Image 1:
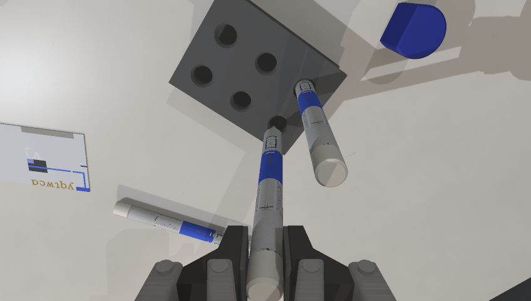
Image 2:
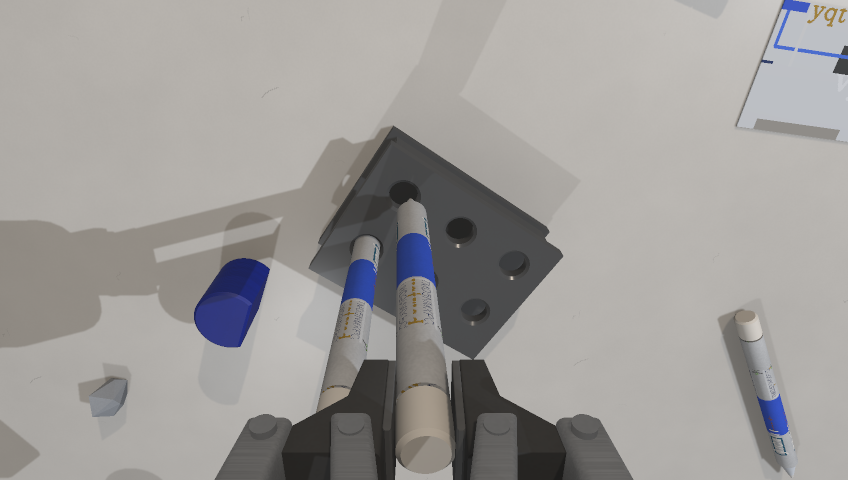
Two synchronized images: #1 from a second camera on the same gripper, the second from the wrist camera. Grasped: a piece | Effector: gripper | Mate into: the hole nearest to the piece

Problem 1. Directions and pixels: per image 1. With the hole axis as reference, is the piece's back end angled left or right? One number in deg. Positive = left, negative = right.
+1.4
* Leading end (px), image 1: (273, 126)
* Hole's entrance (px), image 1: (278, 125)
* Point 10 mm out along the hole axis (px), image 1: (278, 130)
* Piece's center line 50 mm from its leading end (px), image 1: (271, 161)
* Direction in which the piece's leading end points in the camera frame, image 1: [0.04, -0.43, 0.90]
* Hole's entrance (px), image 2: (403, 196)
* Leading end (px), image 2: (410, 199)
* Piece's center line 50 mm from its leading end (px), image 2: (413, 252)
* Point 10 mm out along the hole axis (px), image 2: (402, 205)
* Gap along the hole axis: 2.9 mm
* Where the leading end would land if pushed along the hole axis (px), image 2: (410, 197)
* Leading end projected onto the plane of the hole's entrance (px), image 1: (273, 125)
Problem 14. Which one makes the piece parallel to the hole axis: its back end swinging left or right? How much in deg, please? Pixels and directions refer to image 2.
Left, 1.3 degrees
